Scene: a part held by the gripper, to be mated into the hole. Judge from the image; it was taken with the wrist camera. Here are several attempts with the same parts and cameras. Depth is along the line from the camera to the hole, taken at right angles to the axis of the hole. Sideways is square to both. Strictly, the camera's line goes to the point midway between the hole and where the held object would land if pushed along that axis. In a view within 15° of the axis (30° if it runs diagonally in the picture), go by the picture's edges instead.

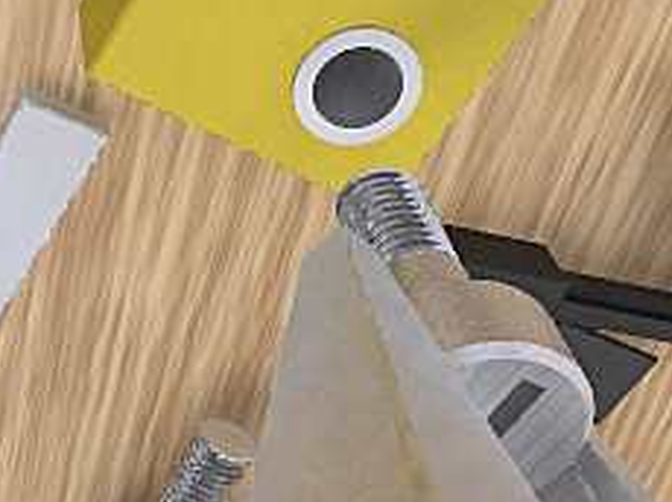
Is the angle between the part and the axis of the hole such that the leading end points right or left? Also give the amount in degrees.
0°
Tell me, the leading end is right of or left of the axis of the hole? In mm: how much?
left, 4.1 mm
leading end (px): (378, 203)
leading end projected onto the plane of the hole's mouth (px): (335, 107)

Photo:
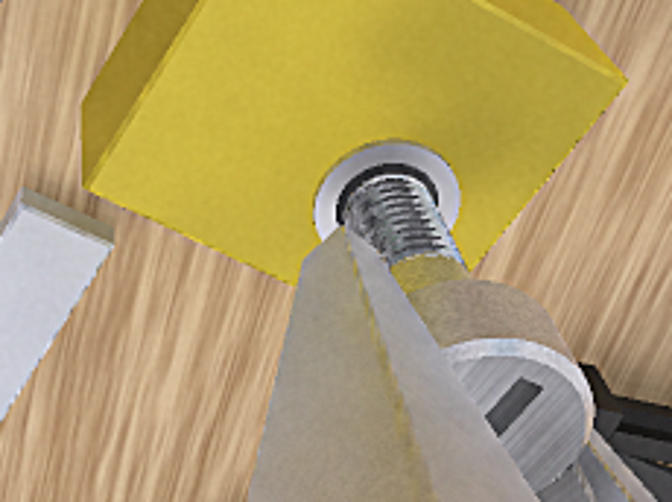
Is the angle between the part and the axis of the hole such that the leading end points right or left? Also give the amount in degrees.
0°
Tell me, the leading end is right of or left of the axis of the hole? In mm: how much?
0.0 mm
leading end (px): (388, 210)
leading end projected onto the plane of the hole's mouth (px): (387, 208)

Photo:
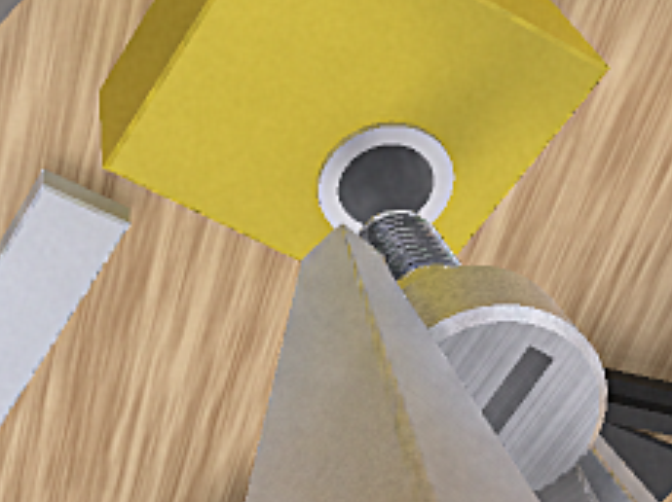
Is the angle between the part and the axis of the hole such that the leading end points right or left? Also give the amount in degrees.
left, 4°
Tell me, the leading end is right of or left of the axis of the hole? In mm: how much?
left, 2.1 mm
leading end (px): (395, 249)
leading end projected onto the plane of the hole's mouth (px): (374, 197)
